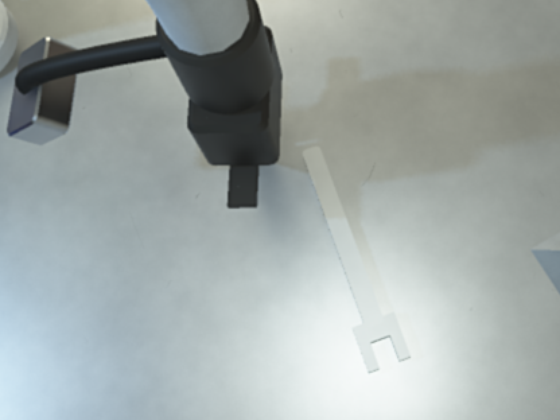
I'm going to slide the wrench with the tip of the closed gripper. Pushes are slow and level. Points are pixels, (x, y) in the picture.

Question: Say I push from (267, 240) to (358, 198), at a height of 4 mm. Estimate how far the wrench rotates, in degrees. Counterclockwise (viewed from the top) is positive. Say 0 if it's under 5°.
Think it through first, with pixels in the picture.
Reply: In the picture, it goes mostly right.
The center of mass is at (351, 262).
The push's line passes above the center of mass.
Pushing right, above the center of mass, turns it clockwise.
Answer: -21
